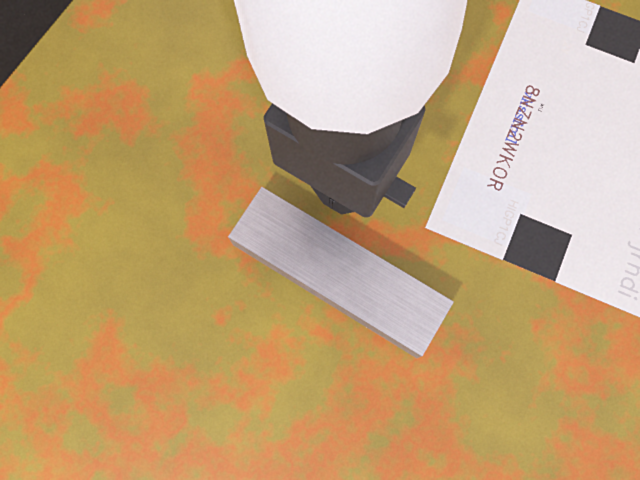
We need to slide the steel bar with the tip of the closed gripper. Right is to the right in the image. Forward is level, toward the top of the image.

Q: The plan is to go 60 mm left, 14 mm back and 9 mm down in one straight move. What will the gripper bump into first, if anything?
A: The steel bar
